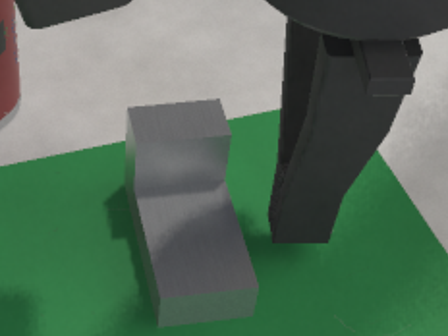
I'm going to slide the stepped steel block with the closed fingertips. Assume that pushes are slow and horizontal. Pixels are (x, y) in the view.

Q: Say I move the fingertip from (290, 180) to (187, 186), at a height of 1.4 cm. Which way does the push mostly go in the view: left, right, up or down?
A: left

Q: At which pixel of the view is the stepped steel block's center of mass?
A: (184, 207)

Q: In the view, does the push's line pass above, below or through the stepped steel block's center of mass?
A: Above it

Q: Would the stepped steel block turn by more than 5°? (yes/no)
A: yes
